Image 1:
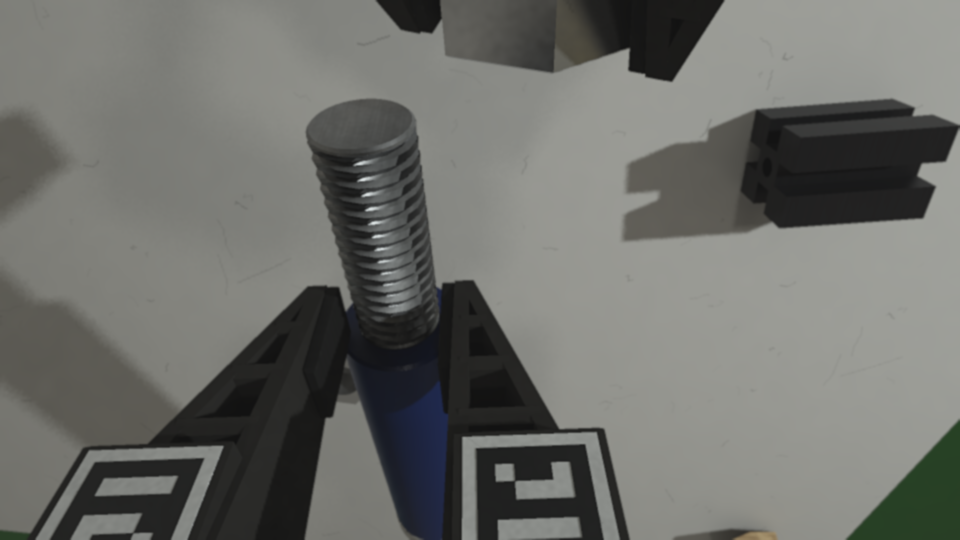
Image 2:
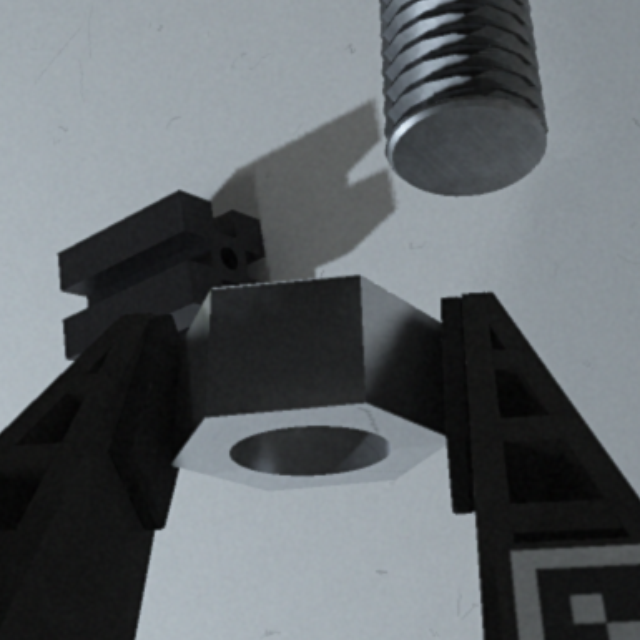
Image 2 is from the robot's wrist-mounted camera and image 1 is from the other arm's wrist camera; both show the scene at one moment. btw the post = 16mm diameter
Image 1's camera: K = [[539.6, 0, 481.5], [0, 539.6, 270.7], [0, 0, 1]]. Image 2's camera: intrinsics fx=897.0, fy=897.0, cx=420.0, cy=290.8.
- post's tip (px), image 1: (360, 122)
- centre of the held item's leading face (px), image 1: (537, 30)
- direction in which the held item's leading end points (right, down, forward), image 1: [0.04, 0.73, 0.68]
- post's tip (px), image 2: (467, 154)
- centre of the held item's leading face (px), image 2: (309, 333)
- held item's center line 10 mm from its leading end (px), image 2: (311, 419)
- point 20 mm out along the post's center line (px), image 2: (485, 345)
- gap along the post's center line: 0.0090 m
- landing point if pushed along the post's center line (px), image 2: (310, 262)
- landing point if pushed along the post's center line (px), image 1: (534, 92)
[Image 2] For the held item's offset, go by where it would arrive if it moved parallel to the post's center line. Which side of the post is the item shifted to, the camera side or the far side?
The far side, 20.0 mm.
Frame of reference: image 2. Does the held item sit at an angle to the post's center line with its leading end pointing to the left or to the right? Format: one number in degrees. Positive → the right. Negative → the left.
-0.9
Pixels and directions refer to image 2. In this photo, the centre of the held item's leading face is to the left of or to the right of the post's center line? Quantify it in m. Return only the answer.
left, 0.0169 m
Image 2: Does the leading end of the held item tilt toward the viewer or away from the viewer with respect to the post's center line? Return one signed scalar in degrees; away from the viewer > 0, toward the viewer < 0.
0.4
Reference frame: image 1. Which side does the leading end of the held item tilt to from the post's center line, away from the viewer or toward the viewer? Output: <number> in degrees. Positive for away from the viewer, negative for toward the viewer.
-0.3
